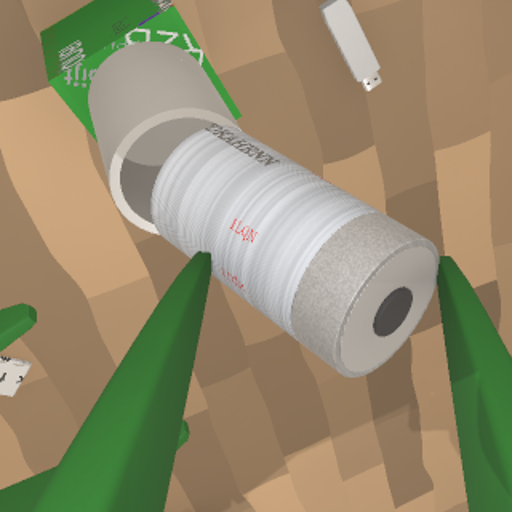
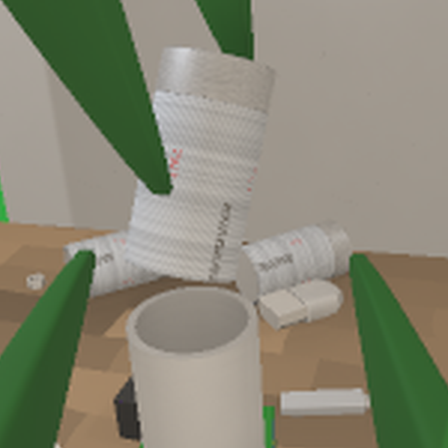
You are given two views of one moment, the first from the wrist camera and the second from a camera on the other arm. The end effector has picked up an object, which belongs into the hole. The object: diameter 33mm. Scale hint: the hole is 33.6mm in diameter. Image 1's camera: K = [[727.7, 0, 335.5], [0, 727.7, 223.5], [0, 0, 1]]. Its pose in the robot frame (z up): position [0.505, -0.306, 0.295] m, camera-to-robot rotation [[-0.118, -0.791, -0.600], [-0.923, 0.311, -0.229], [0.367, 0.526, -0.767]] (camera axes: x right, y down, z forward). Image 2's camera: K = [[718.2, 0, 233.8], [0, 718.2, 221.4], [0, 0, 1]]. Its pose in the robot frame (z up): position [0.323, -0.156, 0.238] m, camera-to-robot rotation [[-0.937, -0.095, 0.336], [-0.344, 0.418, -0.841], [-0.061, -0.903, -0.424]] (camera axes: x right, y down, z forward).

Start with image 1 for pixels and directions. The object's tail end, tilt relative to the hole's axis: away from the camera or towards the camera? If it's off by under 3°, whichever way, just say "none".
away
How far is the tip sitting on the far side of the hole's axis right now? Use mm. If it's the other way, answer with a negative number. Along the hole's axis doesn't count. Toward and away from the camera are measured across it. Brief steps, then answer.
Image 1: tip at [205, 186], hole at [184, 175]
Image 2: tip at [179, 268], hole at [192, 319]
Let g be the gap along the axis, d the offset away from image 1's camera, and s the offset to the right in image 1
s ≈ 3.8 mm
In image 1 it looks 4.6 mm out along the axis: 0.51 g + 0.86 d - 0.02 s = 4.6
In image 2 it looks 15.1 mm out along the axis: 0.84 g - 0.18 d + 0.51 s = 15.1
Solving: g = 14.9 mm, d = -3.4 mm
Final answer: -3.4
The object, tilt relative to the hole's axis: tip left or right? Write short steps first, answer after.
Tip at [205, 186]
50 mm back along its center line: [351, 284]
If it were straight, that would be at [264, 309]
The difference has a component of 93.3 px right
At about 4.86 px/mm, that's 93.3 / 4.86 = 19.2 mm
Its tail end leans asin(19.2 / 50) = 23° that way, so its tip points left
Final answer: left
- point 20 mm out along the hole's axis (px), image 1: [201, 213]
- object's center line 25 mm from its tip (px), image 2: [196, 184]
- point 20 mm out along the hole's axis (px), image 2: [185, 260]
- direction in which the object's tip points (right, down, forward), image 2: [-0.19, 0.98, 0.09]
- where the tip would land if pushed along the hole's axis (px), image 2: [184, 312]
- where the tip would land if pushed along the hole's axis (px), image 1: [193, 159]
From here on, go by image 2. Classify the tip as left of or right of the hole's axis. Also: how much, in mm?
2.0 mm left
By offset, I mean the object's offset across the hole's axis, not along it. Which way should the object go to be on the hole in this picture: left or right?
right
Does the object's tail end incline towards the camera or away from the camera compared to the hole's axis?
away
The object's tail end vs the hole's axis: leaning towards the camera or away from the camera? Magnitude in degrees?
19° away
